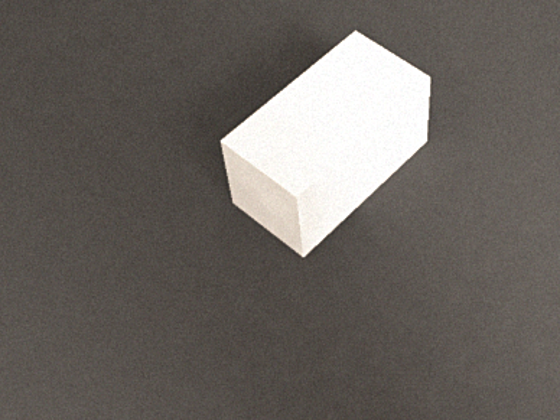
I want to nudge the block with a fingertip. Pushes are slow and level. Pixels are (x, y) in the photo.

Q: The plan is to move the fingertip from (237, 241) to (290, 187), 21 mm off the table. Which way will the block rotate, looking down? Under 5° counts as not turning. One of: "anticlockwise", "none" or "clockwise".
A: none
